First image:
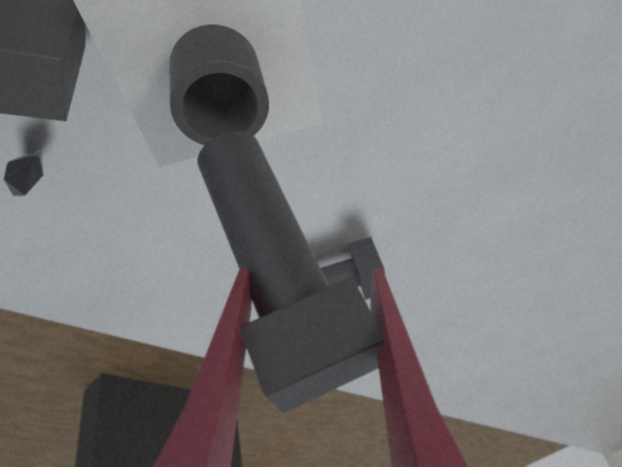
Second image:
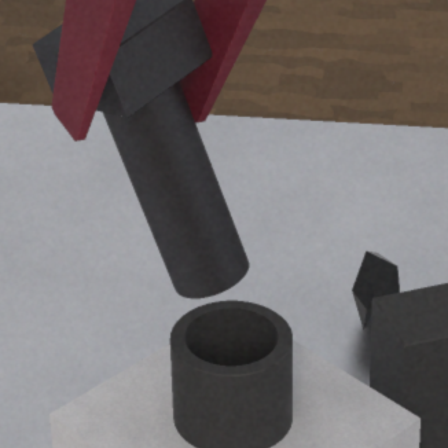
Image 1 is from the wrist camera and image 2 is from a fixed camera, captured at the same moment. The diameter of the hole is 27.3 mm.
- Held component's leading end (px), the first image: [228, 155]
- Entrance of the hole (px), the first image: [220, 107]
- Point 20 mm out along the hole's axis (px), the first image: [225, 138]
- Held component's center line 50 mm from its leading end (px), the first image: [281, 272]
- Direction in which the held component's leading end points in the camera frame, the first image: [-0.40, -0.80, 0.45]
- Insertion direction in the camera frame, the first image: [-0.21, -0.70, 0.68]
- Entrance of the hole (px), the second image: [231, 336]
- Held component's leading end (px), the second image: [211, 275]
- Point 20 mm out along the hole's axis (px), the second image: [230, 281]
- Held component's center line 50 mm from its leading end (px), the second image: [154, 130]
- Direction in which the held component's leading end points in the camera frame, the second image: [0.36, 0.84, 0.42]
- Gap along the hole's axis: 17 mm
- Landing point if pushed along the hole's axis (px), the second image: [212, 321]
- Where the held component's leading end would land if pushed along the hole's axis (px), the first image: [224, 128]
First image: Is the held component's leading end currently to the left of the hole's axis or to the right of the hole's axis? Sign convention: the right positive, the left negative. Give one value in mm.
0
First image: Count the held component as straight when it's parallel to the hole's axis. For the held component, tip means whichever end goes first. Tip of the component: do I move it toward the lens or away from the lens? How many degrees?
Away from the lens, 13°
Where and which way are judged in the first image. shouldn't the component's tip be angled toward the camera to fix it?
no
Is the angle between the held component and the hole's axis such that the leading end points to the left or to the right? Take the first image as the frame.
Left
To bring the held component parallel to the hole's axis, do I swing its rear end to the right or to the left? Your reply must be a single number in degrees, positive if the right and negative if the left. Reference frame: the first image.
-12
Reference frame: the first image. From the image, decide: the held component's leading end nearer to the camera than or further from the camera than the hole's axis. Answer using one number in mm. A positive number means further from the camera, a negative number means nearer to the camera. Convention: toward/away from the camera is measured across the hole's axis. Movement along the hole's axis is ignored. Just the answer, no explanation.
+9
